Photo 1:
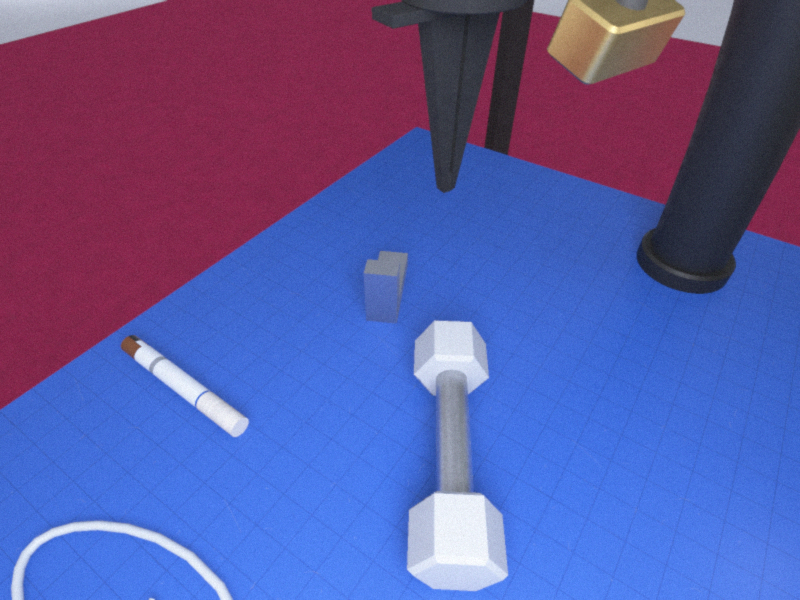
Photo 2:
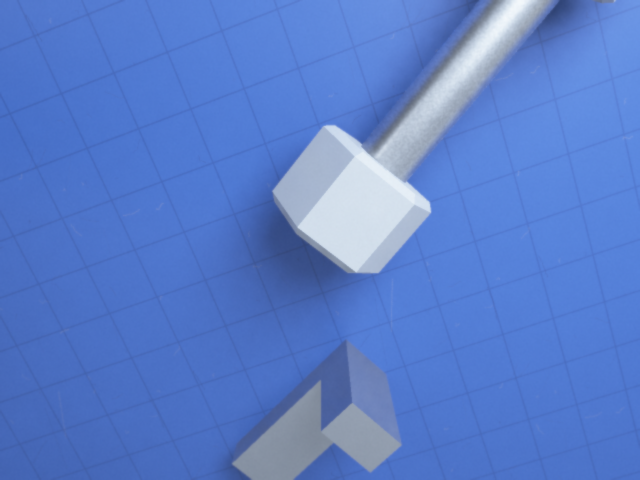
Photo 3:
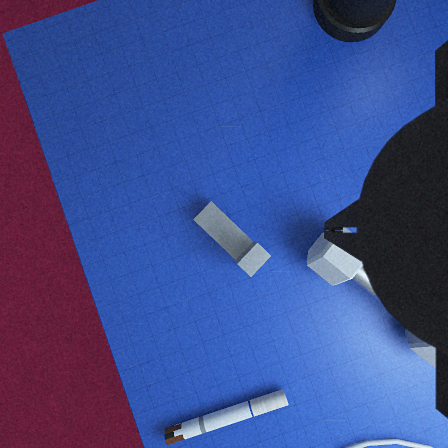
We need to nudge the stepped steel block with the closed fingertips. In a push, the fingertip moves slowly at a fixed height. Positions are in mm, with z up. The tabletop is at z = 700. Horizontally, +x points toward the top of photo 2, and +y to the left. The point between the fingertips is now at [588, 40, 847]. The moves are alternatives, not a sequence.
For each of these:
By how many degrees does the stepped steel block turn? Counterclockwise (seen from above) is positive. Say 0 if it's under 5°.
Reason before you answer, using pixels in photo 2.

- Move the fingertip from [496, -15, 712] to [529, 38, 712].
Center of mass: [325, 415]
Path: [405, 469] to [301, 413]
Looking along the push, its line passes 9 mm left of the center of mass.
Pushing on the left turns it clockwise.
Answer: -41

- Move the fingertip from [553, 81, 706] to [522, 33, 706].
Center of mass: [325, 415]
Path: [214, 363] to [312, 418]
Looking along the push, its line passes 12 mm right of the center of mass.
Pushing on the right turns it counterclockwise.
Answer: 31

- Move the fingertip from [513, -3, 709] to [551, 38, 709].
Center of mass: [325, 415]
Path: [381, 438] to [301, 370]
Looking along the push, its line passes 6 mm right of the center of mass.
Pushing on the right turns it counterclockwise.
Answer: 44
